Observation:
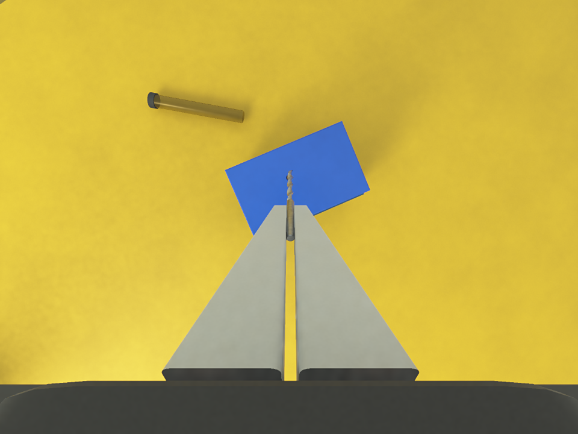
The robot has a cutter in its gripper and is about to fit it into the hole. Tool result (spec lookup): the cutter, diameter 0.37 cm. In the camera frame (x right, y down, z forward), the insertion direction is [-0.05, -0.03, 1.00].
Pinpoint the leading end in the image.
[290, 171]
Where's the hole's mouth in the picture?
[289, 177]
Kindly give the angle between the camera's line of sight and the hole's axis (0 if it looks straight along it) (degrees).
7
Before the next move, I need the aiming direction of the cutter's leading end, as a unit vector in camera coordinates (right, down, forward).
[0.00, -0.57, 0.82]
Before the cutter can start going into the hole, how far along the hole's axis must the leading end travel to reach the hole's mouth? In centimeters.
Unclear when looking along the axis: about 0.70 to 2.60 cm. A look from the side would help.
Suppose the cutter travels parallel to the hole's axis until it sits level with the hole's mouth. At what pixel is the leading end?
[289, 174]
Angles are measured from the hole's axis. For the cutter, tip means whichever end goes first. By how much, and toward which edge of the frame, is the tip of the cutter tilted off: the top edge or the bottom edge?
33° toward the top edge
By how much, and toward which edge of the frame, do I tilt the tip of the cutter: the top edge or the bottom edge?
33° toward the bottom edge
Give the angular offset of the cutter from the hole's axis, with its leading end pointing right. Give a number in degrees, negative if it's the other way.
2
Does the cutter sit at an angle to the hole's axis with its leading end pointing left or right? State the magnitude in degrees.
2° right
